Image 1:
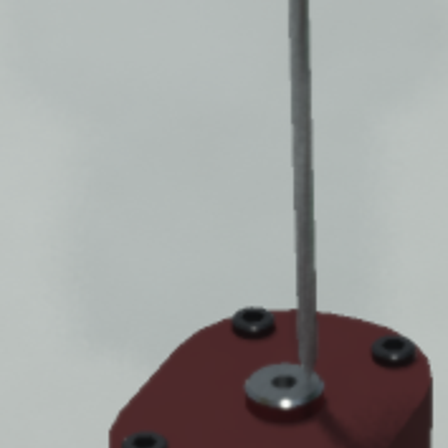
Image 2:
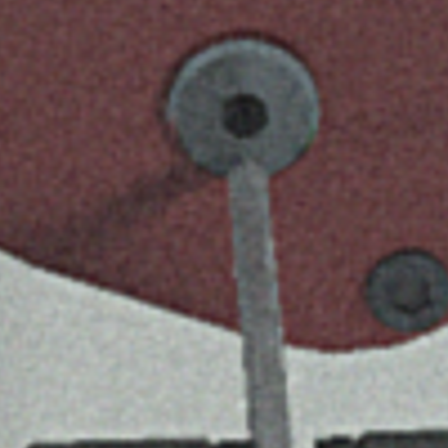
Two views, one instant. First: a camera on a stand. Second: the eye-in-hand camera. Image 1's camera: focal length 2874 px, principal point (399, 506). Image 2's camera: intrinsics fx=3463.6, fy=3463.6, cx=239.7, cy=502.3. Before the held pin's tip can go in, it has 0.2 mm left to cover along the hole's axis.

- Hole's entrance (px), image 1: (284, 382)
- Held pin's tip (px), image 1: (308, 380)
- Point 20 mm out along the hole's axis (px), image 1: (278, 194)
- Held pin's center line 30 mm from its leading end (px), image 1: (300, 89)
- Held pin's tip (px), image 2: (246, 161)
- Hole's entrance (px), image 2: (243, 115)
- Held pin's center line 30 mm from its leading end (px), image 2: (267, 408)
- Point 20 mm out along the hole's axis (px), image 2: (247, 267)
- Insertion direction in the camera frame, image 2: [-0.01, -0.44, 0.90]
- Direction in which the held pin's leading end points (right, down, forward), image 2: [-0.03, -0.44, 0.90]
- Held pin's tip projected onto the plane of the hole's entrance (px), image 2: (246, 160)
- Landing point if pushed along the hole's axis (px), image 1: (308, 381)
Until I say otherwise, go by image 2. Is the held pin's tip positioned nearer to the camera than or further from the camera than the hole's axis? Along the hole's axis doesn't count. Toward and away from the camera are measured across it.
Further
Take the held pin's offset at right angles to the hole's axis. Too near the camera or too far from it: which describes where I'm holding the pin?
Too far from it.
